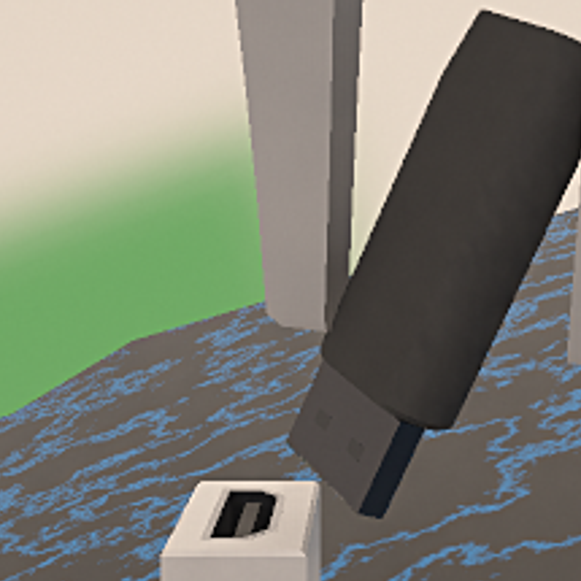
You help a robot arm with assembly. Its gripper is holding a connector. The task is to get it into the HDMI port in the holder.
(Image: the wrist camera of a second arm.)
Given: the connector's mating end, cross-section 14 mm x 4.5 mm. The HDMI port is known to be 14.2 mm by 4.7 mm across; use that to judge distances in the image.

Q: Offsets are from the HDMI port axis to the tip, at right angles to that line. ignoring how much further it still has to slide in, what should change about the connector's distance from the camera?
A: make it farther

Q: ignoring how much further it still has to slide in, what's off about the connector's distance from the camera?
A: it's too close

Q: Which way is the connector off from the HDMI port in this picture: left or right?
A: right

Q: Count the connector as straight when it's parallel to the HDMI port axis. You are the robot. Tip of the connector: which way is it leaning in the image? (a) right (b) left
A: b

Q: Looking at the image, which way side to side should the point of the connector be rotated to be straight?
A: Right

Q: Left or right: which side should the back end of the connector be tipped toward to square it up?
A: Left

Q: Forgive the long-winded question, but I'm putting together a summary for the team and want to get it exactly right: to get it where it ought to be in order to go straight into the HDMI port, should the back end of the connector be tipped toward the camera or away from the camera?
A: Away

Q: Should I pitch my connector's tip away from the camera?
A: No.

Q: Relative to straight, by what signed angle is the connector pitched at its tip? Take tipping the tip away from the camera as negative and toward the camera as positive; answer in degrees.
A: -2°
